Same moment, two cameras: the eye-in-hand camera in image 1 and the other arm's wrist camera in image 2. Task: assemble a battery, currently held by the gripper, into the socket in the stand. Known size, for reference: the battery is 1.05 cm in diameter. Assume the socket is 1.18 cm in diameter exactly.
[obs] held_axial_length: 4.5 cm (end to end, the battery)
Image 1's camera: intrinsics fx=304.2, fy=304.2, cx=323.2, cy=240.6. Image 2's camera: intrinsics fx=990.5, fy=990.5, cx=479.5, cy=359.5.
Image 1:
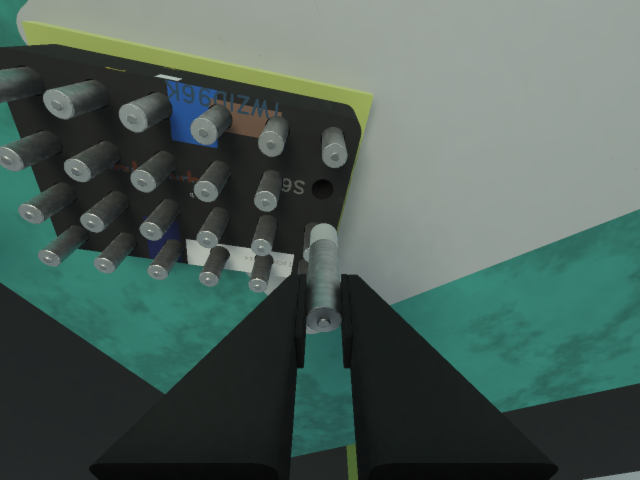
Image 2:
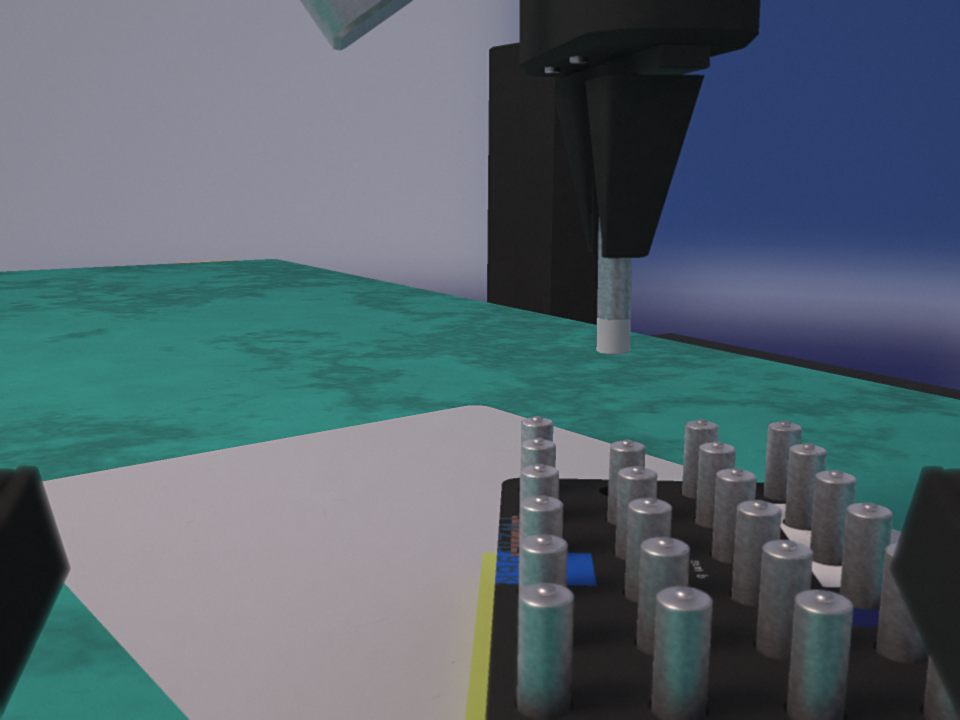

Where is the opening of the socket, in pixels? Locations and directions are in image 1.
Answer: (322, 189)

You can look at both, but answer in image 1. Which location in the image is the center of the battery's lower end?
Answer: (323, 234)

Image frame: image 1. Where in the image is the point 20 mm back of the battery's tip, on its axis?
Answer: (323, 266)

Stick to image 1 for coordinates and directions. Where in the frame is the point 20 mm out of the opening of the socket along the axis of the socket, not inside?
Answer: (322, 207)

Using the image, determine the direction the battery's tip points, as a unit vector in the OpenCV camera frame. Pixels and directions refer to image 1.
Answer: [0.00, -0.56, 0.83]

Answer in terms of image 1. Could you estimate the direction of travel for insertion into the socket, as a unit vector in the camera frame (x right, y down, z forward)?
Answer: [-0.01, -0.57, 0.82]

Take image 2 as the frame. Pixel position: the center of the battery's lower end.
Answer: (613, 351)

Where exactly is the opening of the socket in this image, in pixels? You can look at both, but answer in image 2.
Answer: (616, 491)

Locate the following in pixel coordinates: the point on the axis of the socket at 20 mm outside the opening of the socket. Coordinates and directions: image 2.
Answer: (618, 432)

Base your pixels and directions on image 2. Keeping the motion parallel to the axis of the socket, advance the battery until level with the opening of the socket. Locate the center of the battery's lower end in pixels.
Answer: (608, 491)

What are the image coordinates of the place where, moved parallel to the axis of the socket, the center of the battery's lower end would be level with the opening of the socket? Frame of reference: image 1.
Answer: (322, 184)

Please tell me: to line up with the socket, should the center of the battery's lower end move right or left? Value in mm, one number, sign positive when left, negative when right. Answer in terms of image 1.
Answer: 0

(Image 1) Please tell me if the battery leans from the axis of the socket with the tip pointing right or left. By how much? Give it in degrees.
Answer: Right, 1°

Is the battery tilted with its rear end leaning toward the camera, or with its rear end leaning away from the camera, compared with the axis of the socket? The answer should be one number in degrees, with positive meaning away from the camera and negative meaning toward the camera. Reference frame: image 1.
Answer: -1

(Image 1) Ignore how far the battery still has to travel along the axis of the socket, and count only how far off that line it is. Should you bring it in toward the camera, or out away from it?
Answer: Out away from it

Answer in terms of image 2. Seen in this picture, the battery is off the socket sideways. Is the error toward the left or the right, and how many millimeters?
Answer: Toward the left, 3 mm
